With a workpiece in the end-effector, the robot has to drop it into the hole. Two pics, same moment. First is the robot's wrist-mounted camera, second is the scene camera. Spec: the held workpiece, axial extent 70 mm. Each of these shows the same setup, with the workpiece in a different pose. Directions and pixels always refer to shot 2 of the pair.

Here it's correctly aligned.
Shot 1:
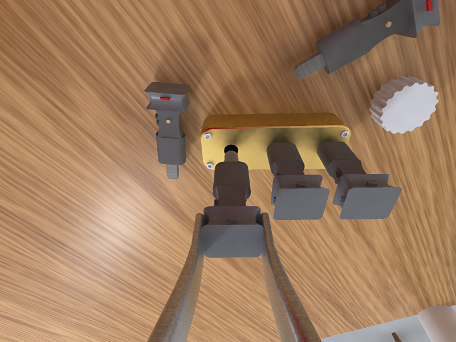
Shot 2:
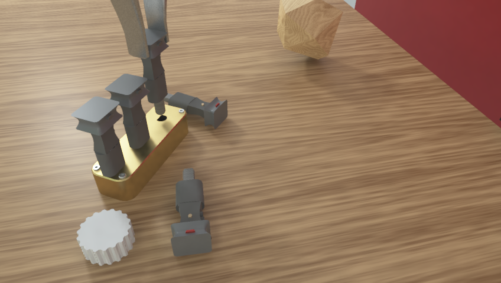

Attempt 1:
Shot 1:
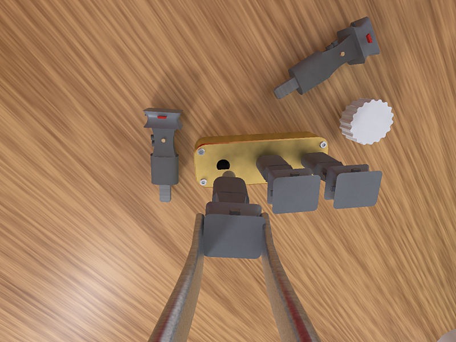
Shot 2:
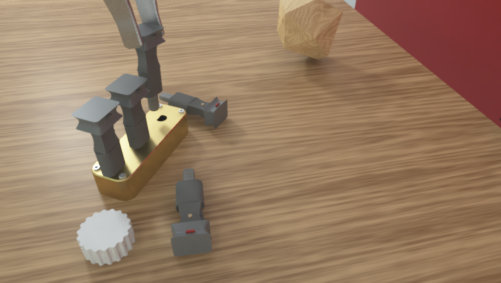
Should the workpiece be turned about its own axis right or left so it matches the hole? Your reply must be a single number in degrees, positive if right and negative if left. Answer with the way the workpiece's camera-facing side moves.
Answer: 6
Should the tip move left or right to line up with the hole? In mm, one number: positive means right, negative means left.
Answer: 4.9
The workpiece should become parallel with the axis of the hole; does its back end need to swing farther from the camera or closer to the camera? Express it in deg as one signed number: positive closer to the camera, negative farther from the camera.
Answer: 3

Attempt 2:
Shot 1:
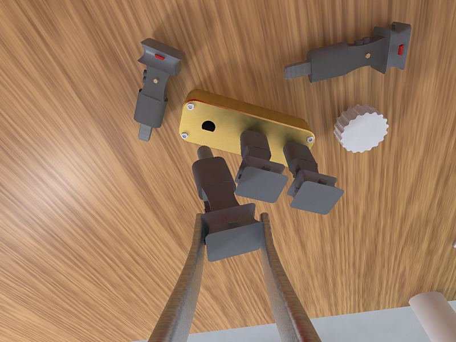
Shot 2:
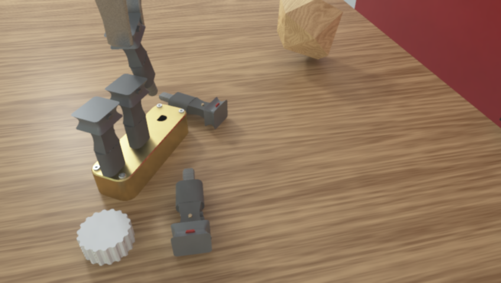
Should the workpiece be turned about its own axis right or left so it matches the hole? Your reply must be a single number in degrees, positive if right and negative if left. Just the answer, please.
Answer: -17
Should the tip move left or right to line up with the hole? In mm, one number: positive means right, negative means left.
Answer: 3.3
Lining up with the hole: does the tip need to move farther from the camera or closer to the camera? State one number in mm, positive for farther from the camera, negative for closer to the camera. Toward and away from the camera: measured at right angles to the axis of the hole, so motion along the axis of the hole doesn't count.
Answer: -3.0
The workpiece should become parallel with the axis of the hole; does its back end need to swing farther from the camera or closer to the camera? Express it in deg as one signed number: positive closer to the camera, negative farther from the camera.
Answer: -14

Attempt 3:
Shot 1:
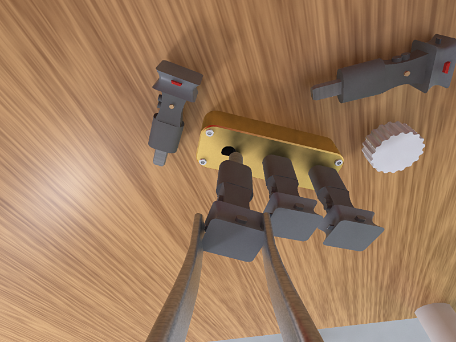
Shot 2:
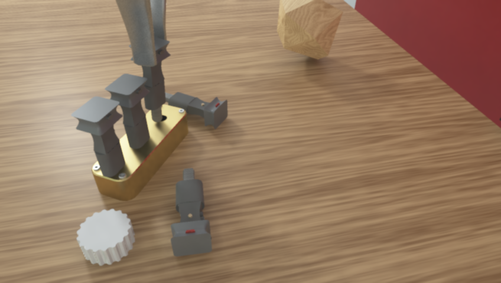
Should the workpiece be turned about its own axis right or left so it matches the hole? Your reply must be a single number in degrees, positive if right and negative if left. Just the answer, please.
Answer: 5
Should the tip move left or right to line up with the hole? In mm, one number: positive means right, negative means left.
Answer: 4.0
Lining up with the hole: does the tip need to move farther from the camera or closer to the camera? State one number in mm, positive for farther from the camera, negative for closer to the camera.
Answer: 3.6
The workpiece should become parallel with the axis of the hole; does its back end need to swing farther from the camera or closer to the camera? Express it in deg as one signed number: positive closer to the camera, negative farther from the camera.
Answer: 0
